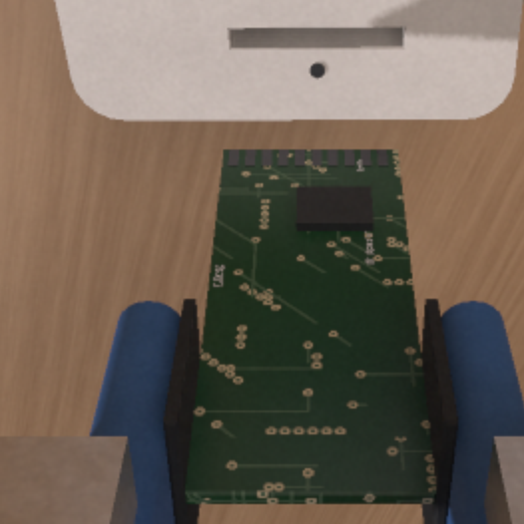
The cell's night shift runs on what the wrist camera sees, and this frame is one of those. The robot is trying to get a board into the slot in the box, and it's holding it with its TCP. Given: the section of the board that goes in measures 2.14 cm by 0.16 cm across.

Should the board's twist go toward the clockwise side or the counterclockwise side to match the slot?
counterclockwise
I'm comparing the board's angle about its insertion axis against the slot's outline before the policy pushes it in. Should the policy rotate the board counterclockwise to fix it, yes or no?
Yes.
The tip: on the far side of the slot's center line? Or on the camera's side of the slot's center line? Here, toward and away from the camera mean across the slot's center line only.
Far side
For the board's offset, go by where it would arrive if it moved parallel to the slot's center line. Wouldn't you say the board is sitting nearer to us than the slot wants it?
No
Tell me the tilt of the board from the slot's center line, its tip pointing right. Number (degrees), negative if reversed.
-3.0
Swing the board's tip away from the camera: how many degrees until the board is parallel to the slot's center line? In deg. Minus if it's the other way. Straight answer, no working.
-0.4
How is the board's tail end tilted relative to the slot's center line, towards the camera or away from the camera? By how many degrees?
Towards, 0.4 degrees
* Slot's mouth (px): (316, 38)
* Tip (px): (310, 153)
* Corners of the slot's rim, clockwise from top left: (229, 29), (404, 28), (403, 47), (231, 48)
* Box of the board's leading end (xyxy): [223, 148, 397, 159]
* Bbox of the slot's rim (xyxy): [229, 28, 404, 48]
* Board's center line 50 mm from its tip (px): (310, 454)
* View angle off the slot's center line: 25.9 degrees
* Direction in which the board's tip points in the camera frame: [0.00, -0.69, 0.72]
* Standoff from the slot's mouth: 15.4 mm
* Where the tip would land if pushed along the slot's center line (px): (316, 92)
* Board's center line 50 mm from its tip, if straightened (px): (281, 455)
